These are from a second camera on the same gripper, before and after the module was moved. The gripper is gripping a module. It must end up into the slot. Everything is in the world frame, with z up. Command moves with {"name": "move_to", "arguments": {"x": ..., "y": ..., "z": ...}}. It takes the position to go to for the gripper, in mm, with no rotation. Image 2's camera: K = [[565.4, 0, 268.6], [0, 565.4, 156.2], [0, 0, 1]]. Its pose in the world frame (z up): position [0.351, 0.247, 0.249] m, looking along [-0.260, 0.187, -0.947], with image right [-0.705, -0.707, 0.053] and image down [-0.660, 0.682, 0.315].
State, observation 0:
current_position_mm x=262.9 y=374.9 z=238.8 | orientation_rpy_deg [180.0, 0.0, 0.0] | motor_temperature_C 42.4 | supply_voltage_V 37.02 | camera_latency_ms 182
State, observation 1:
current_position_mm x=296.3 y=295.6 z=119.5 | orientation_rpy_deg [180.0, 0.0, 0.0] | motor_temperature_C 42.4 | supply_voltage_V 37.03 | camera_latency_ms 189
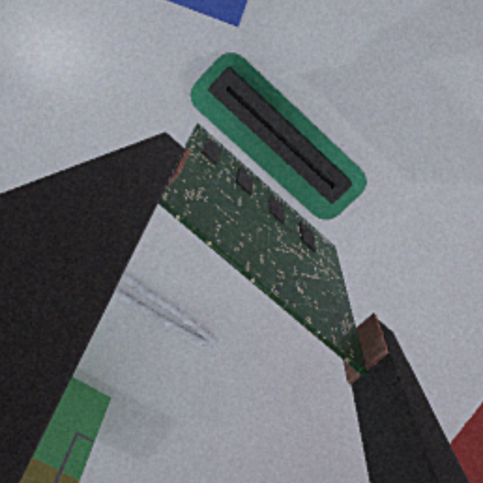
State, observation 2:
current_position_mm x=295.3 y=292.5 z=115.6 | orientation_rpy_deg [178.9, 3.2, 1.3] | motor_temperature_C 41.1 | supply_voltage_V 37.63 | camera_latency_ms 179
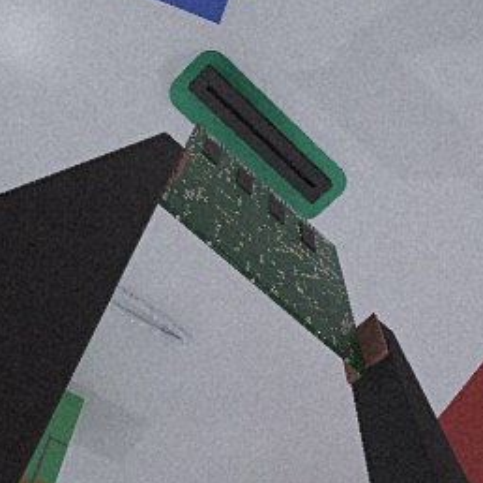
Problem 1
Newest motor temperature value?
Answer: 41.1 C
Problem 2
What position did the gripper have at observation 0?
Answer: x=262.9 y=374.9 z=238.8
